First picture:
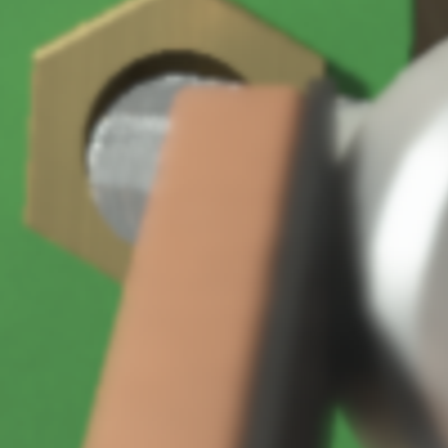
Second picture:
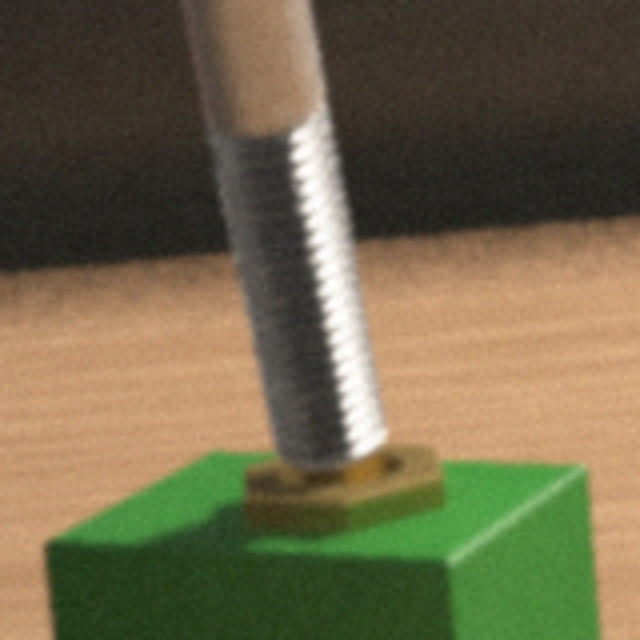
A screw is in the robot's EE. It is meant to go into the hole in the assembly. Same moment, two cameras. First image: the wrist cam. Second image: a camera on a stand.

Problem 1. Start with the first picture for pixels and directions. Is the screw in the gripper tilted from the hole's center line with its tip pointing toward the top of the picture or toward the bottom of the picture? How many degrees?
Down, 4°

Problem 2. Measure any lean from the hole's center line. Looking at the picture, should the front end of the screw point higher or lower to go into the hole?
higher

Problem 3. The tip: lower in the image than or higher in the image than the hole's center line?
Lower

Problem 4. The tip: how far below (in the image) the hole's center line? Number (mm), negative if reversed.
1.0

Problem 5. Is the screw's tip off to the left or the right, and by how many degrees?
The left, 18°
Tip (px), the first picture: (171, 164)
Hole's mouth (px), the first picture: (175, 142)
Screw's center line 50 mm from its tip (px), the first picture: (427, 234)
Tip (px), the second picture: (330, 440)
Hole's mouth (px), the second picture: (341, 469)
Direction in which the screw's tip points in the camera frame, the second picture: [0.09, 0.89, 0.45]
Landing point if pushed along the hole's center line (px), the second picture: (333, 468)
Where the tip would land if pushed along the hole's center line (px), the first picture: (174, 157)
